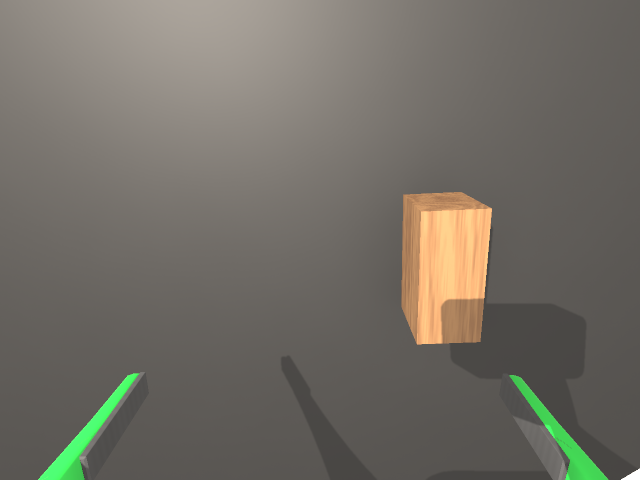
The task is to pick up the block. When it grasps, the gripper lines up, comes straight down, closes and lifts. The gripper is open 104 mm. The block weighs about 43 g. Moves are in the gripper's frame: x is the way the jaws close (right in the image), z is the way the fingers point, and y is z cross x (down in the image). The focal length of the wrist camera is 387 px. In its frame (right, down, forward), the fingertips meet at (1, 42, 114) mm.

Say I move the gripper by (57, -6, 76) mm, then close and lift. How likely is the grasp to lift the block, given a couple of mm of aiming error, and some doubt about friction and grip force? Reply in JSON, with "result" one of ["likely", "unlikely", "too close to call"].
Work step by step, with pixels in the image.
Open fingertips: (333, 269) and (551, 269)
Their height above the table: 25 mm
Way in: clear.
The fingers overlap it by 13 mm from their tips.
Width at the pads: 29 mm
Once gripped, the pads press on it head-on.
Weight: about 43 g
Center of mass: (439, 264), 1 mm horizontally from the middle of where it's gripped
The pads can hold that.
Answer: {"result": "likely"}
